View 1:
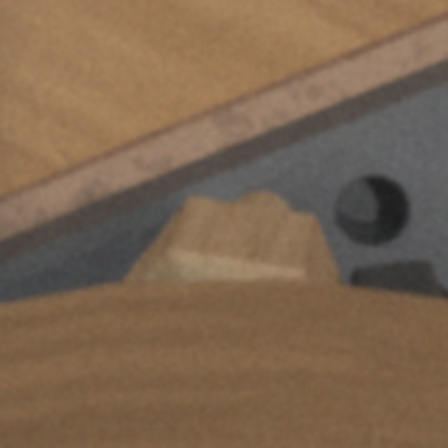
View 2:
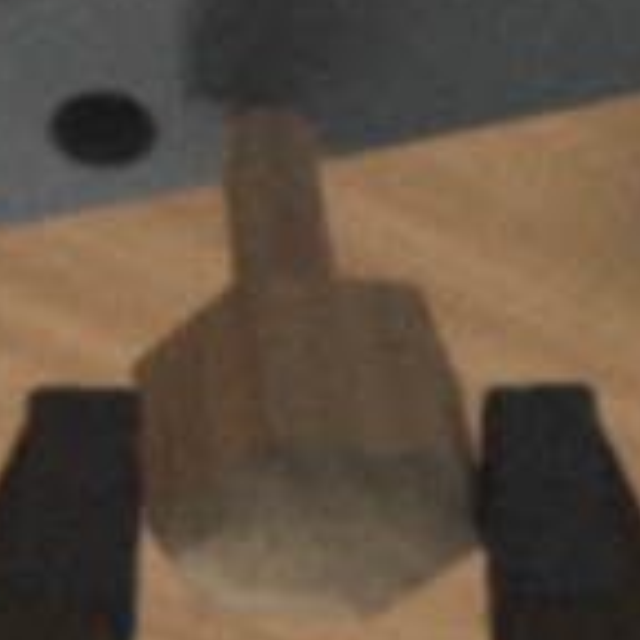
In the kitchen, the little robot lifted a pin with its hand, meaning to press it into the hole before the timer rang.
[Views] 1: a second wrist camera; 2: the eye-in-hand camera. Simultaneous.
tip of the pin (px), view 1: (261, 222)
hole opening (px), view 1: (372, 212)
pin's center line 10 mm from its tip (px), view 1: (251, 258)
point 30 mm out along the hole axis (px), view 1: (403, 329)
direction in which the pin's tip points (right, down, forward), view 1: [0.11, -0.35, 0.93]
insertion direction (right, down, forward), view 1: [0.00, -0.34, 0.94]
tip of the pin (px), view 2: (264, 140)
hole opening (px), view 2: (103, 132)
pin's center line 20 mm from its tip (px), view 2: (296, 360)
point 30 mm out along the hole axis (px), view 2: (77, 477)
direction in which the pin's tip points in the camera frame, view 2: [-0.11, -0.68, 0.72]
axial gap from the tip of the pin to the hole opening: 1 mm
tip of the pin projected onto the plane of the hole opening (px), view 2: (264, 134)
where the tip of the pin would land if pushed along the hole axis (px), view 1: (261, 220)

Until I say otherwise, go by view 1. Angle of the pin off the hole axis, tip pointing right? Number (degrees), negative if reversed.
6

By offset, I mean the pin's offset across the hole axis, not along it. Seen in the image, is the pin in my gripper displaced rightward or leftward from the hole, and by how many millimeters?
Leftward, 11 mm

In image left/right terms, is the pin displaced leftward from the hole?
Yes

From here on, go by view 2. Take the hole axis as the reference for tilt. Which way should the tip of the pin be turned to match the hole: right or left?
Right

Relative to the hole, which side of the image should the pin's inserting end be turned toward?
Right

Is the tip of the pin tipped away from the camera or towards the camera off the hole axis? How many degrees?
1° away

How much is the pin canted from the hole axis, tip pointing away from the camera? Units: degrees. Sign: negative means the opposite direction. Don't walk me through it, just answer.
1
